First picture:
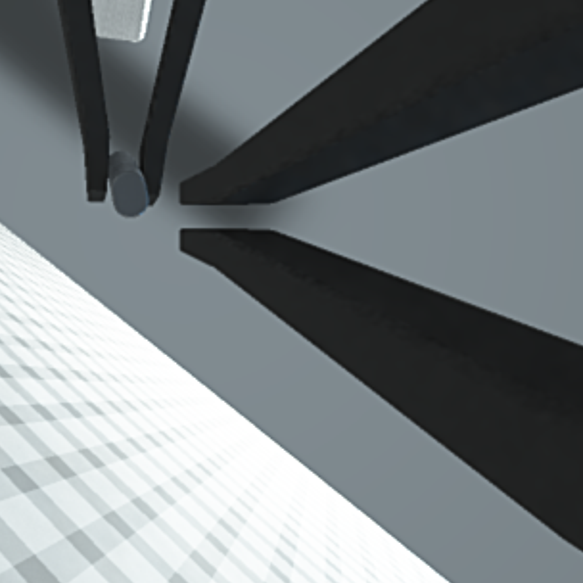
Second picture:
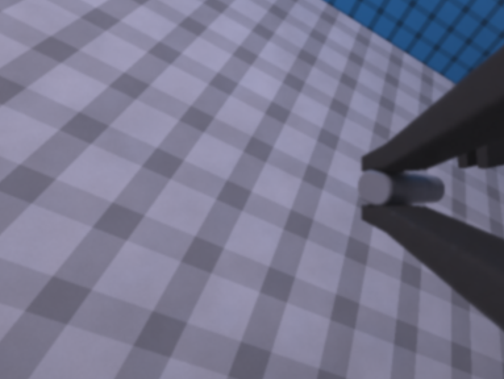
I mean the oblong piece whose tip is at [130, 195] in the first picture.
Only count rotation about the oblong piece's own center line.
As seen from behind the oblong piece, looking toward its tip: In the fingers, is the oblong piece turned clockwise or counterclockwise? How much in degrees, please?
15.1° clockwise
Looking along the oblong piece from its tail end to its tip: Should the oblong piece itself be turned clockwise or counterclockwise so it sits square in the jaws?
counterclockwise
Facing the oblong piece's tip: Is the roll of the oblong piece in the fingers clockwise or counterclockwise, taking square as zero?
counterclockwise
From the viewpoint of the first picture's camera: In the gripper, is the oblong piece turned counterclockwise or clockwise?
counterclockwise
